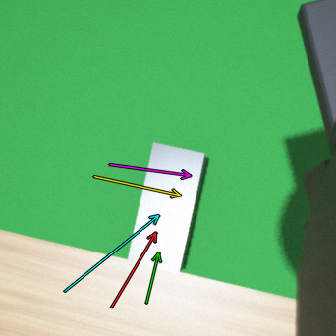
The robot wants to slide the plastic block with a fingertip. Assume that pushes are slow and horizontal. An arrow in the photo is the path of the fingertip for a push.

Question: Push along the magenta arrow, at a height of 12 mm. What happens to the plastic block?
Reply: It slides, and turns clockwise by about 45° (seen from above).

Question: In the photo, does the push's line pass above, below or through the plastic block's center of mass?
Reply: Above it

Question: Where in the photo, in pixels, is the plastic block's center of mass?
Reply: (168, 208)
